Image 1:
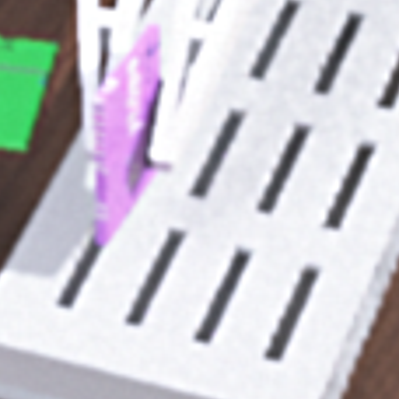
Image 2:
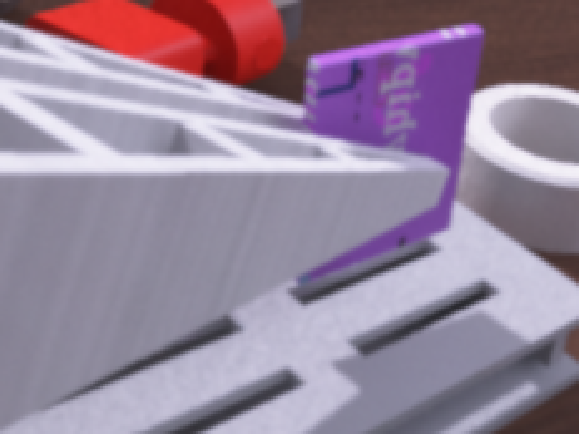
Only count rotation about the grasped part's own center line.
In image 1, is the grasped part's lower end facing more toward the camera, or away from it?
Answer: Away
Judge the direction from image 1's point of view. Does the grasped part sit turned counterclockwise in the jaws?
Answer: No
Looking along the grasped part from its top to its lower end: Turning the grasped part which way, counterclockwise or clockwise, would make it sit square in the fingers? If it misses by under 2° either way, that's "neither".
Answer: Counterclockwise
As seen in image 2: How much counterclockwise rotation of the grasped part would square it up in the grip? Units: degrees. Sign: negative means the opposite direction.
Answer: +14
